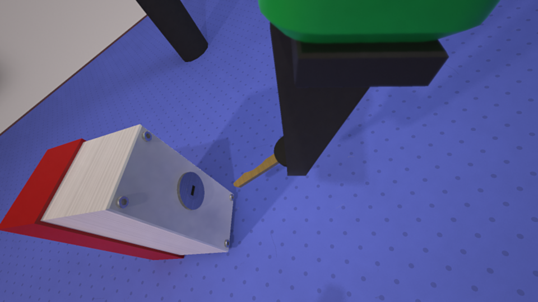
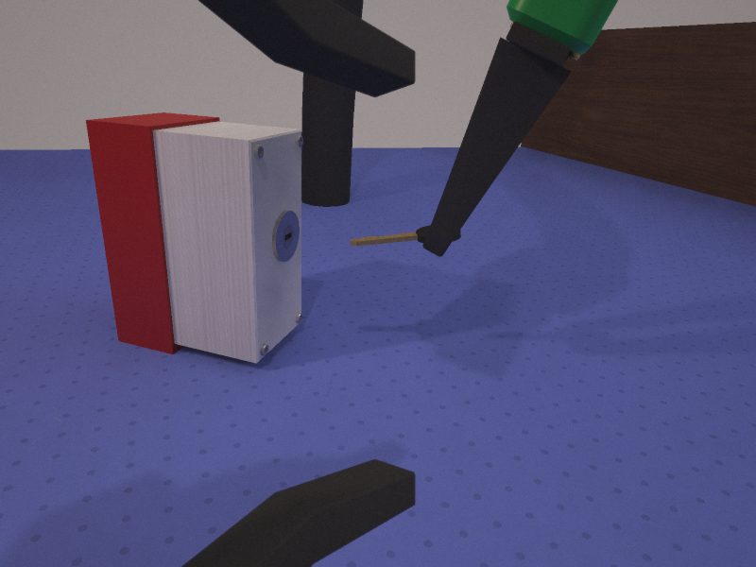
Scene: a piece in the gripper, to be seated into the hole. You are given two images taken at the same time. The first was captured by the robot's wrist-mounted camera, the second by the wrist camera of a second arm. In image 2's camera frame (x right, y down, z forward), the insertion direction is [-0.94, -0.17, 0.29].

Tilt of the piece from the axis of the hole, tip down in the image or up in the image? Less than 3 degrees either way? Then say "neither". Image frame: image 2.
down
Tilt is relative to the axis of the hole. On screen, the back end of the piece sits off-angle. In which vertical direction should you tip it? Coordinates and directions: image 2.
Down
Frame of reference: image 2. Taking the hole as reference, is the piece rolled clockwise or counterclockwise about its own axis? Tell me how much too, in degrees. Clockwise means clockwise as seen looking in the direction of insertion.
Unclear from this view: somewhere between 7 degrees clockwise and 23 degrees counterclockwise. I'd look again from closer, or from another side.
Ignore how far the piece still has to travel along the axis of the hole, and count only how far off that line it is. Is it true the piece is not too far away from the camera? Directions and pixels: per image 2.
Yes
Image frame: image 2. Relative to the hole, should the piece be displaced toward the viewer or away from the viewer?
Away from the viewer
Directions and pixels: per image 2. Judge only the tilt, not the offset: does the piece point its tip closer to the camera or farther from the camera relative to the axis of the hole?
closer
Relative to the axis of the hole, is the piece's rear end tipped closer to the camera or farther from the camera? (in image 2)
farther
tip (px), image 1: (234, 185)
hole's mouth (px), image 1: (192, 190)
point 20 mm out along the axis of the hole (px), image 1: (217, 186)
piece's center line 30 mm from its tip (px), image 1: (273, 160)
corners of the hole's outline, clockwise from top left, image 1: (192, 184), (195, 186), (193, 196), (190, 194)
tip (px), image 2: (350, 242)
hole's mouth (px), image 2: (288, 236)
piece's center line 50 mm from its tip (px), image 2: (453, 232)
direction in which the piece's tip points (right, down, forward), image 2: [-0.99, 0.10, 0.05]
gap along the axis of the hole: 35.4 mm
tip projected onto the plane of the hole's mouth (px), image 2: (285, 232)
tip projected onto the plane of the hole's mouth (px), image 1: (189, 193)
